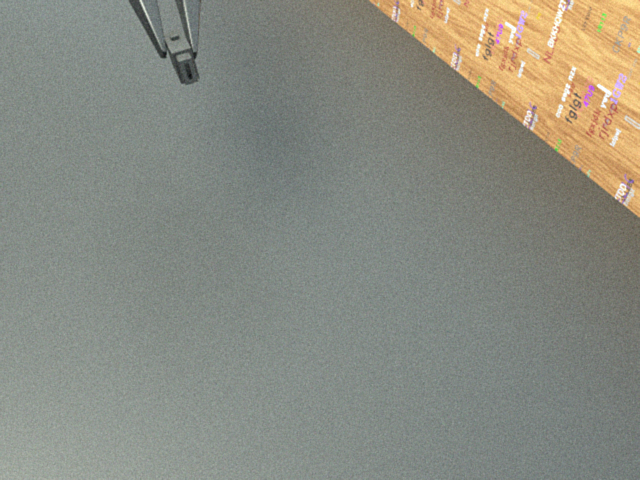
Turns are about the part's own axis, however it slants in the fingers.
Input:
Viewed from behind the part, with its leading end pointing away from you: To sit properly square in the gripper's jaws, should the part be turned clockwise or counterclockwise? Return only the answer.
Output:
counterclockwise
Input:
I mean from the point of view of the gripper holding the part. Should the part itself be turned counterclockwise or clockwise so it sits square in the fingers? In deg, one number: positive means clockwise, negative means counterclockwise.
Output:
-19
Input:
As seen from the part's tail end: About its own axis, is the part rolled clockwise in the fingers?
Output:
yes
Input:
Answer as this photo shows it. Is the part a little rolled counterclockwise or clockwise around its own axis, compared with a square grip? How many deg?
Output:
counterclockwise, 19°
